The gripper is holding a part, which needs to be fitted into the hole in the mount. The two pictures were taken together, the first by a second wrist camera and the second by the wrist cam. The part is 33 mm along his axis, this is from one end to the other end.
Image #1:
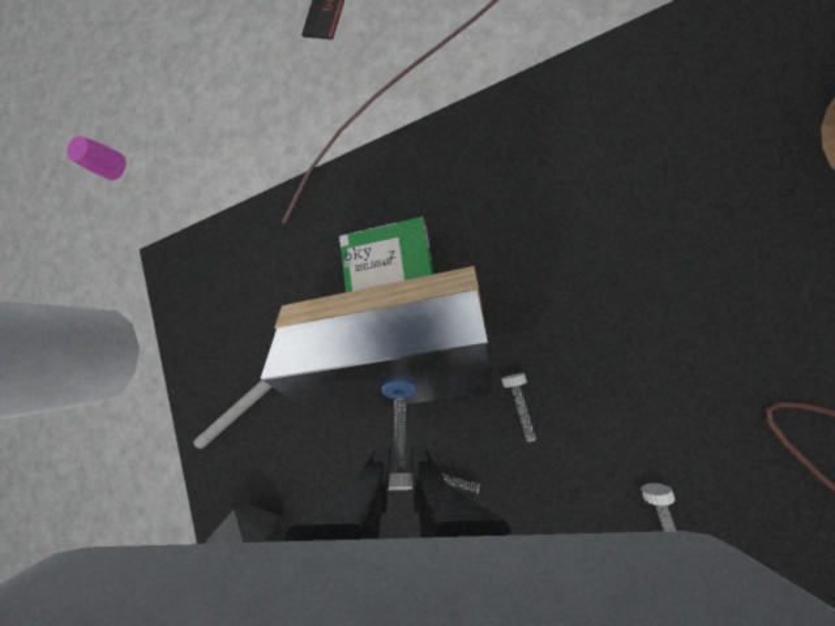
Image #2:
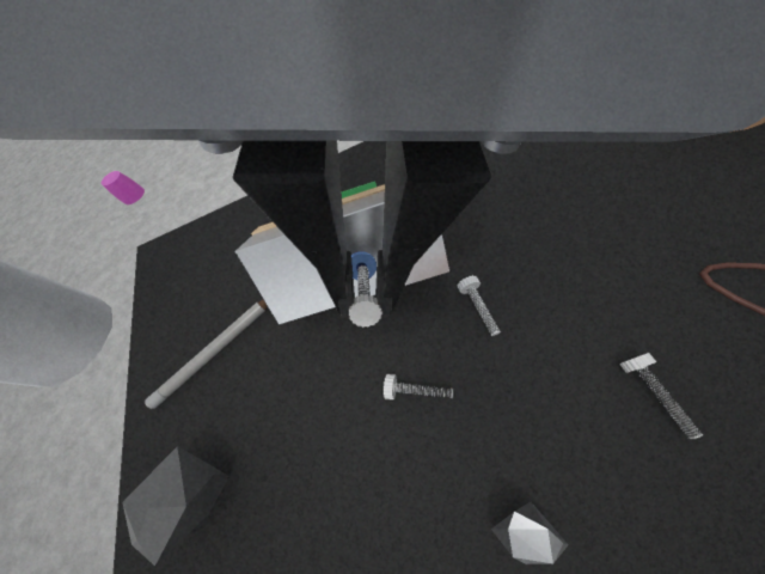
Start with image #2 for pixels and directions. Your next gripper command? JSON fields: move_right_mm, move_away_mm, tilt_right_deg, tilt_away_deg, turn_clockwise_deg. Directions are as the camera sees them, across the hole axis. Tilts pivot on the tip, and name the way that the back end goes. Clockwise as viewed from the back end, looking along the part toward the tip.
{"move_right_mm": -0.7, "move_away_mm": 0.2, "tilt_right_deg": 0, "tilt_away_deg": -5, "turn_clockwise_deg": 0}
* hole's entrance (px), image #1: (398, 392)
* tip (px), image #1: (400, 400)
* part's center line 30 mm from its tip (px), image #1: (399, 478)
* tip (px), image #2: (363, 270)
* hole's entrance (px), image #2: (361, 267)
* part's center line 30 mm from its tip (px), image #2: (365, 309)
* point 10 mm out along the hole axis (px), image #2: (361, 276)
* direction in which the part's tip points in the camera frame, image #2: [-0.08, -0.53, 0.84]
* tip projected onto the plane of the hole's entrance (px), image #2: (362, 267)
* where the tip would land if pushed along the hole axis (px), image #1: (400, 392)

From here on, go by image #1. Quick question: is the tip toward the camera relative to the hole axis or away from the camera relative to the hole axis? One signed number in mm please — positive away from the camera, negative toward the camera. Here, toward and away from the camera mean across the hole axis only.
-0.2

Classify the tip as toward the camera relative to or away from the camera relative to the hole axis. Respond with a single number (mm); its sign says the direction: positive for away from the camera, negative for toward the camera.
-0.2
